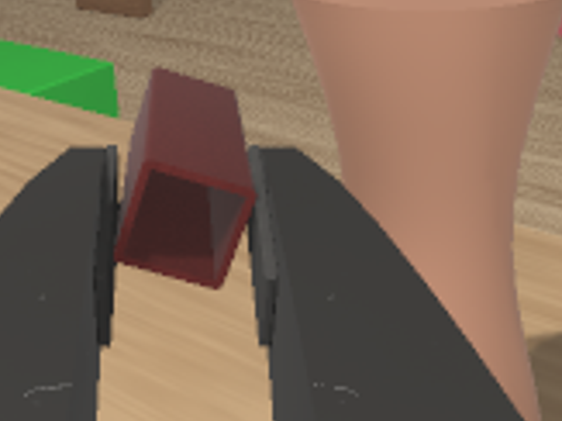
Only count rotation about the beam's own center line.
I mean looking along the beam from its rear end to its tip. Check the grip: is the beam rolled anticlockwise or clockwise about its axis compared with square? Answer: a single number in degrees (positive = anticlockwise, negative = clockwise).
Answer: -17.2
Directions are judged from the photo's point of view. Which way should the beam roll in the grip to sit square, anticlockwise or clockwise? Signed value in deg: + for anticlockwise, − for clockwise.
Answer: +17.2
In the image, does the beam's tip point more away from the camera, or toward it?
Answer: away
